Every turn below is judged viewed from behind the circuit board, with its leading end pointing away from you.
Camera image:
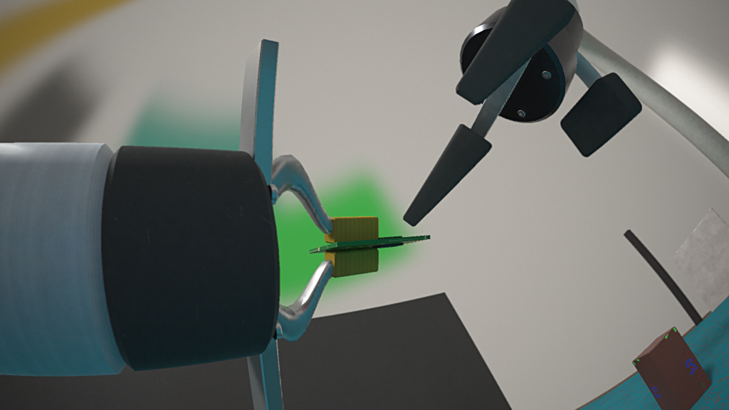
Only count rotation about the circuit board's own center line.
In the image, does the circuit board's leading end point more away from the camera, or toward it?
away

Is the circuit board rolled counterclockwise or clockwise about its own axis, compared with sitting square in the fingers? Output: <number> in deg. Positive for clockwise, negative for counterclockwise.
-13
